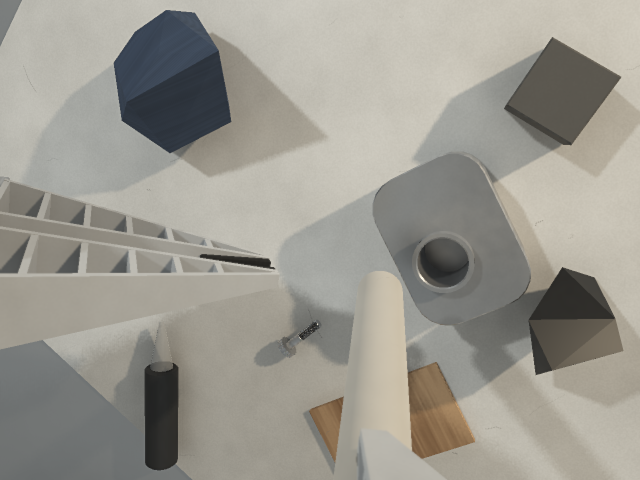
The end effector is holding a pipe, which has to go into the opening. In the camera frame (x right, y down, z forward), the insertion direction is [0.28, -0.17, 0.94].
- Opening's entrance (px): (442, 263)
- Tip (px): (380, 291)
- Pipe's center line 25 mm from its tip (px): (378, 329)
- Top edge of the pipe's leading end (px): (380, 270)
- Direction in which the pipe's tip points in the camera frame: [0.12, -0.32, 0.94]
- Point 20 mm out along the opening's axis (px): (437, 276)
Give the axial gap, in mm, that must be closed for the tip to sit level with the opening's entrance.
Hard to tell when looking along the axis: roughly 24 to 46 mm. A look from the side would help.
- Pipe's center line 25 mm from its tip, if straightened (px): (363, 315)
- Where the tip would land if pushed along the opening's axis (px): (395, 269)
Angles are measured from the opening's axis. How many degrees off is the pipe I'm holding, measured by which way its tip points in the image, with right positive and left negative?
-9.6°
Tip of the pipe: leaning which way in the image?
Left
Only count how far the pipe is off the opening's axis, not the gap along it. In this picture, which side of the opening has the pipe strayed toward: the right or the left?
It has strayed toward the left.
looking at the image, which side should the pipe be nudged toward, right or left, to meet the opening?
right
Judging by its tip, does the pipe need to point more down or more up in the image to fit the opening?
down
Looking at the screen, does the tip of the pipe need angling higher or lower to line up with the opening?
Lower
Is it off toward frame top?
No
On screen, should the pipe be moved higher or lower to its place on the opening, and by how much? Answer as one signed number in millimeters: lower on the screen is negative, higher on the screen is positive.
+3.3 mm
